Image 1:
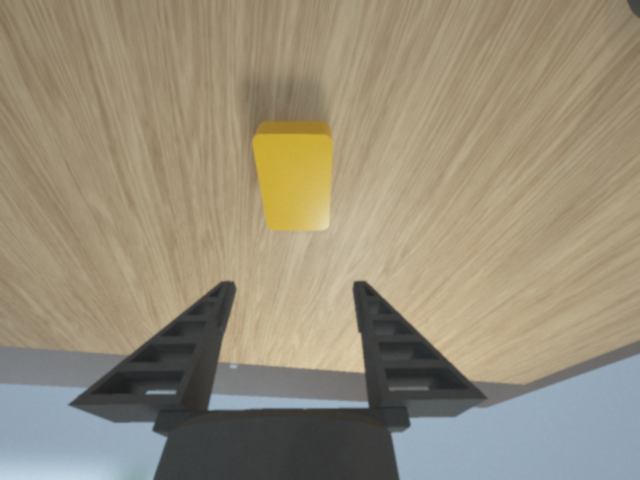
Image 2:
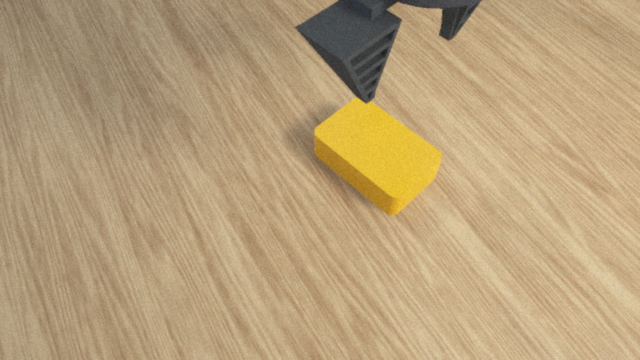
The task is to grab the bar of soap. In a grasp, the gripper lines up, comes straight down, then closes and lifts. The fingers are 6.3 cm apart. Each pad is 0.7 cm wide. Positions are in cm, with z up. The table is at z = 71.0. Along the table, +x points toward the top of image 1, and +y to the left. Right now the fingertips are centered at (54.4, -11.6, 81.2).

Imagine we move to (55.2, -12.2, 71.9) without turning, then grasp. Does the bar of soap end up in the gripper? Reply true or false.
false

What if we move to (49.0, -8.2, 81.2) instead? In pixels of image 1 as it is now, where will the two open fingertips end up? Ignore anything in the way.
(205, 332) and (296, 331)

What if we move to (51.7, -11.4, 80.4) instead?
(247, 299) and (345, 299)

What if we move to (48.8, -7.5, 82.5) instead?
(189, 354) and (285, 353)

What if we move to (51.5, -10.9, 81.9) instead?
(234, 324) and (339, 323)
